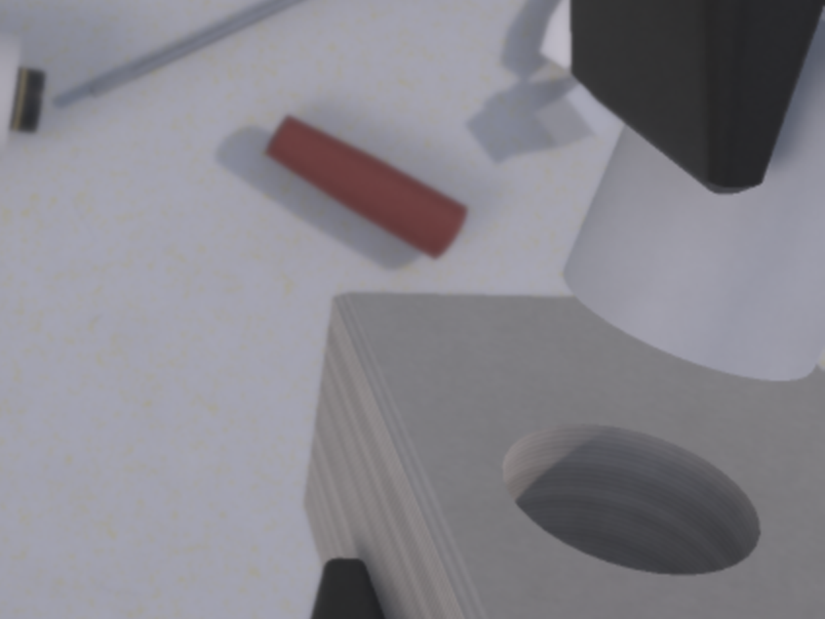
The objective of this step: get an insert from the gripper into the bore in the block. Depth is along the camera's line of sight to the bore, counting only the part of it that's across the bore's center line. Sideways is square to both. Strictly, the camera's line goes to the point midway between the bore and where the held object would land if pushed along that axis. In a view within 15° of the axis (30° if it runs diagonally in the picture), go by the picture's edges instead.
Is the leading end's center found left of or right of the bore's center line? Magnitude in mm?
0 mm
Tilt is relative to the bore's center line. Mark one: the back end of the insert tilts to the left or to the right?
right
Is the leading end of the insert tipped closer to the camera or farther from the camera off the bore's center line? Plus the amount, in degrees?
closer, 7 degrees
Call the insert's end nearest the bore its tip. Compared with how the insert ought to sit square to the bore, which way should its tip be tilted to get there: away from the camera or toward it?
Away from the camera
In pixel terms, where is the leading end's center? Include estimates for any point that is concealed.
(684, 314)
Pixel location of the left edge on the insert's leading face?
(564, 267)
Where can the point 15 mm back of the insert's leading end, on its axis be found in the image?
(791, 86)
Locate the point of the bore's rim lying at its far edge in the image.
(644, 433)
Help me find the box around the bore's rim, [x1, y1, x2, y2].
[503, 424, 759, 574]
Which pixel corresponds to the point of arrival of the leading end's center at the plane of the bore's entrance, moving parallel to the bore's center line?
(635, 494)
